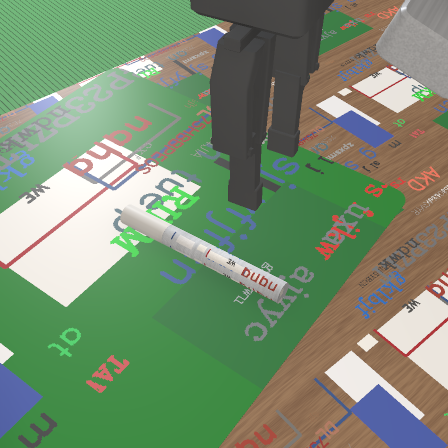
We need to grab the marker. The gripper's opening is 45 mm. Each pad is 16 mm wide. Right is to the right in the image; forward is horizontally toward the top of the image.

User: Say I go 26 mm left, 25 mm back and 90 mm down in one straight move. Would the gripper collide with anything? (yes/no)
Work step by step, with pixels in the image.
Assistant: Path of the gripper's tip: (264, 174) to (222, 295)
Height above the table: 97 mm to 8 mm
After 88 mm, a finger hits the marker at (231, 259).
Answer: yes
